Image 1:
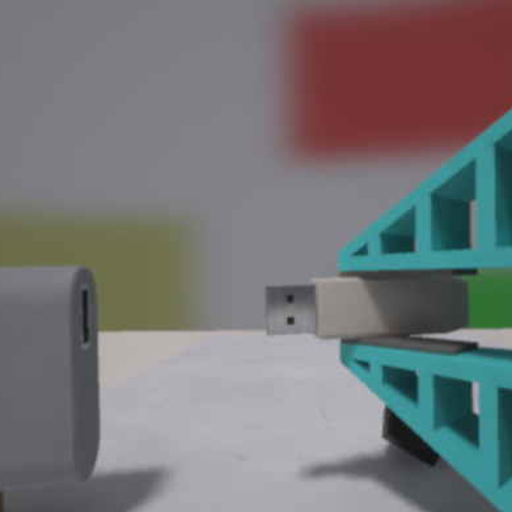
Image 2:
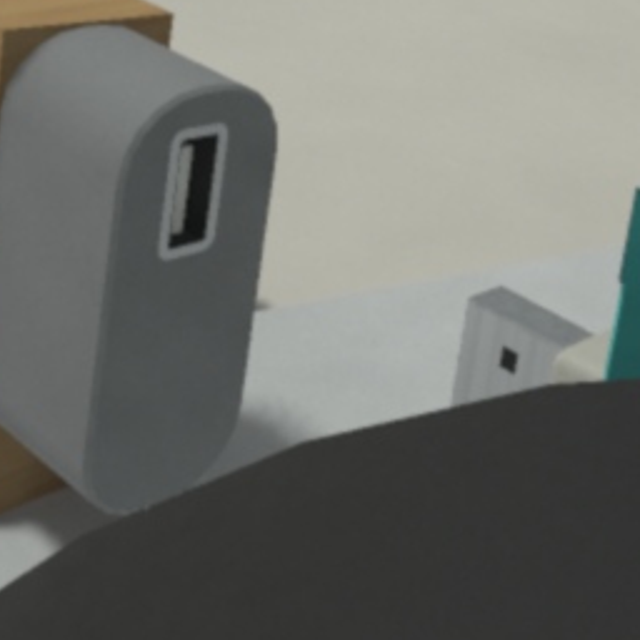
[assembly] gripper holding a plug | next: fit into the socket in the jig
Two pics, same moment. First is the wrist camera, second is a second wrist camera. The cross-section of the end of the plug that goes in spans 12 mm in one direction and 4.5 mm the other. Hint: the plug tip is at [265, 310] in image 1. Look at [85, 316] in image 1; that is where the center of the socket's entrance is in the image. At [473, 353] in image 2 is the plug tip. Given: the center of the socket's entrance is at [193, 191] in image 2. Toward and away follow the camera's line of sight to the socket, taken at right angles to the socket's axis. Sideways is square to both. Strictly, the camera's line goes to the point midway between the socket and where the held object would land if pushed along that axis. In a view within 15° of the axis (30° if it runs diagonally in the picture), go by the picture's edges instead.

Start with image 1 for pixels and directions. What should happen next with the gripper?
It's lined up and straight, so guide it straight in.
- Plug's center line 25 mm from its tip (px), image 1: [364, 306]
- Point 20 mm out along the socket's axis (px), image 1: [176, 313]
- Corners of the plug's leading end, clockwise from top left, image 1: [264, 285], [266, 285], [267, 336], [265, 333]
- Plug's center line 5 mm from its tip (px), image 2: [515, 377]
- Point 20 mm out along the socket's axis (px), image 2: [317, 263]
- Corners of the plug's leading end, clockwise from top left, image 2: [466, 296], [501, 283], [480, 407], [445, 424]
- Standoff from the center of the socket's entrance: 0.0409 m
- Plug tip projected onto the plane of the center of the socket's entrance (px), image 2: [192, 191]
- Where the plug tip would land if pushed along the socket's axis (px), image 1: [85, 316]
